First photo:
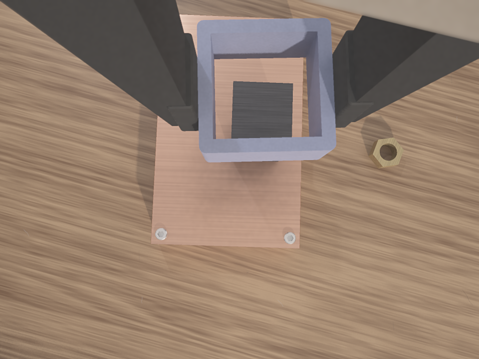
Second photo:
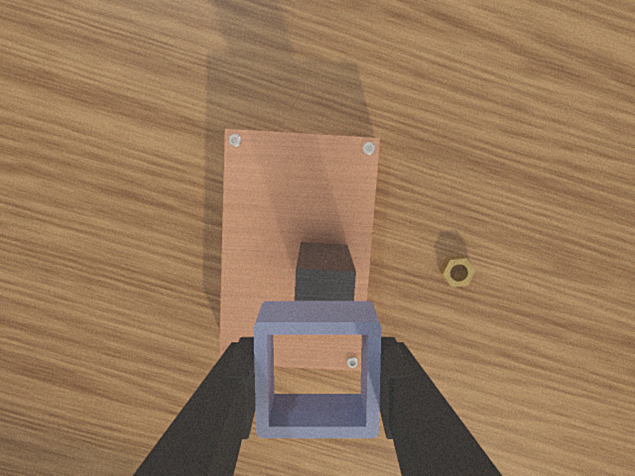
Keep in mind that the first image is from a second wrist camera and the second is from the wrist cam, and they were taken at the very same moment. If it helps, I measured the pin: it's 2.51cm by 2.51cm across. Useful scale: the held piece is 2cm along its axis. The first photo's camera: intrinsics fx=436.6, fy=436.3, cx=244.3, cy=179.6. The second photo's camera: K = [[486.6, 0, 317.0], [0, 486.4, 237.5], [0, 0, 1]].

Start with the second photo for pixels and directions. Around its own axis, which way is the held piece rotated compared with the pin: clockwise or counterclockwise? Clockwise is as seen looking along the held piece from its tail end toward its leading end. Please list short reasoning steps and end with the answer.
Across its leading end, its midline runs from (262, 353) to (372, 353)
Matched to the pin, that would run from (262, 350) to (372, 356)
So it's rolled about 3° counterclockwise
So: Counterclockwise

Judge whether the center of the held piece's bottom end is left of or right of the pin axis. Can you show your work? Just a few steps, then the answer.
Leading end at (317, 353), pin at (324, 299)
Gap along the axis ≈ 38.8 mm
Pushed straight on, it lands at (317, 315)
Its miss has a component of 7.2 px left
Scale that way ≈ 2.38 px/mm
Offset = 7.2 / 2.38 = 3.0 mm
So: Left

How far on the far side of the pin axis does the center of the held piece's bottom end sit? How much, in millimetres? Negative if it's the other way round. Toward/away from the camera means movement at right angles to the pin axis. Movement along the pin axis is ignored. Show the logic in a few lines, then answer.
The second photo: leading end at (317, 353), pin at (324, 299)
The first photo: leading end at (261, 103), pin at (262, 111)
Let g be the gap along the axis, d the offset away from the second photo's camera, and s the offset to the right in the second photo
s ≈ -3.0 mm
In the second photo it looks 18.3 mm out along the axis: 0.3 g + 0.95 d + 0.02 s = 18.3
In the first photo it looks 2.5 mm out along the axis: 0.25 g - 0.93 d + 0.28 s = 2.5
Solving: g = 39.2 mm, d = 6.9 mm
So: 6.9
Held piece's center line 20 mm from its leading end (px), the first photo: (265, 84)
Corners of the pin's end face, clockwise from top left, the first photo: (233, 81), (293, 83), (291, 142), (231, 140)
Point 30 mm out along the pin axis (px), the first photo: (267, 89)
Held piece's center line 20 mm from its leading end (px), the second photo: (317, 381)
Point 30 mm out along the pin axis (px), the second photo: (325, 324)
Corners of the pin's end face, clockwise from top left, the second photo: (295, 268), (356, 271), (351, 329), (292, 325)
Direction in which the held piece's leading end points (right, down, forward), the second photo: [0.00, -0.19, 0.98]
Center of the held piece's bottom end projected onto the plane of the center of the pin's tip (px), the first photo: (256, 128)
